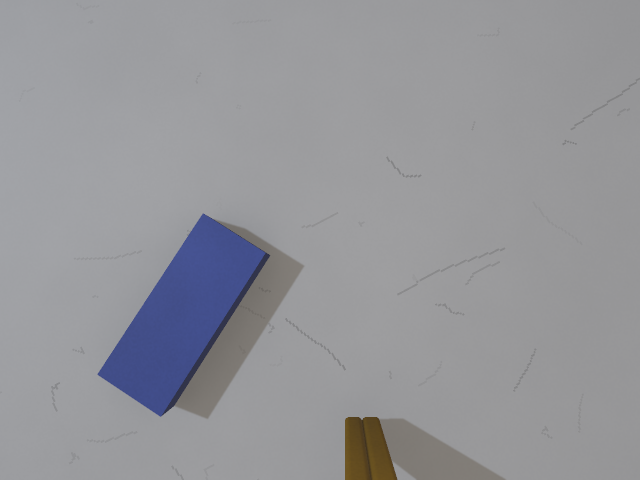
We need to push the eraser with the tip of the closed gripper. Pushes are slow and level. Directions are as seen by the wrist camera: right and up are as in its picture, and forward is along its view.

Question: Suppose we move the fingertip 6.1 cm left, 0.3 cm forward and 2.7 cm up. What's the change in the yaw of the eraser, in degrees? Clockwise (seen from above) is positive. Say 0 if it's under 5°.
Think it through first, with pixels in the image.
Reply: The push goes from (361, 427) to (157, 334).
In the image, it goes mostly left.
The center of mass is at (188, 311).
The push's line passes below the center of mass.
Pushing left, below the center of mass, turns it clockwise.
Answer: 35

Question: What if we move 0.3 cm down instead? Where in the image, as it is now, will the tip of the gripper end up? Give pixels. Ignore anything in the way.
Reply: (361, 438)
